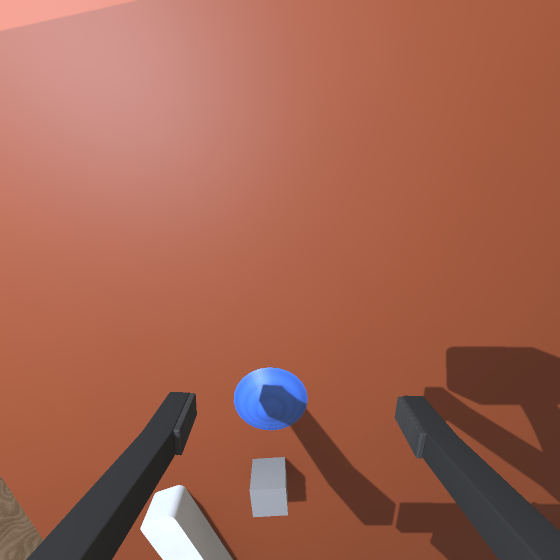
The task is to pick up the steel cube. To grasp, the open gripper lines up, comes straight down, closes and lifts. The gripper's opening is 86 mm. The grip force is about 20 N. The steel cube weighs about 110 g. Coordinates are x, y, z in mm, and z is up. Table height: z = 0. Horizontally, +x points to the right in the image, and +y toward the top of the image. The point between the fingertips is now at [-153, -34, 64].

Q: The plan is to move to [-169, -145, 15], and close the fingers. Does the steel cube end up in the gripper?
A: Yes.
